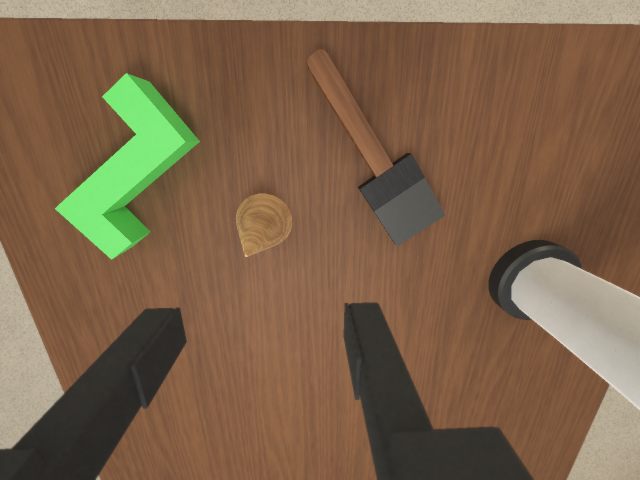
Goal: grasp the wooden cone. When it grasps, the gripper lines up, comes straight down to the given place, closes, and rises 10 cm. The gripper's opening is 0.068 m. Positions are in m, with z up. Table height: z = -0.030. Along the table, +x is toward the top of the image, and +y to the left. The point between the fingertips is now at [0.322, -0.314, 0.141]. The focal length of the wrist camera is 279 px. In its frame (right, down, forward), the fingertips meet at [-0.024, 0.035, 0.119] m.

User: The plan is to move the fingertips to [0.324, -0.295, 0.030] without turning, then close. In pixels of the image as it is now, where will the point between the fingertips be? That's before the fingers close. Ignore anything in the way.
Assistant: [260, 235]

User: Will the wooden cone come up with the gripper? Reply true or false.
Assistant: true

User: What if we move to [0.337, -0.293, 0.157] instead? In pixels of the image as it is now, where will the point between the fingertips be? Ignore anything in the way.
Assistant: [196, 318]

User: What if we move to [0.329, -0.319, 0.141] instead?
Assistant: [275, 307]

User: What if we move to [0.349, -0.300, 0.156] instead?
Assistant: [212, 284]

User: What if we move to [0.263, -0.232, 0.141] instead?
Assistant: [103, 427]

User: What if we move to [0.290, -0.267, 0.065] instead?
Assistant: [217, 296]

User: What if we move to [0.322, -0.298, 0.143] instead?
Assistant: [226, 326]

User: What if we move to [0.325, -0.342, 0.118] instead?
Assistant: [326, 287]

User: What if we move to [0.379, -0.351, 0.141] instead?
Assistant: [356, 186]
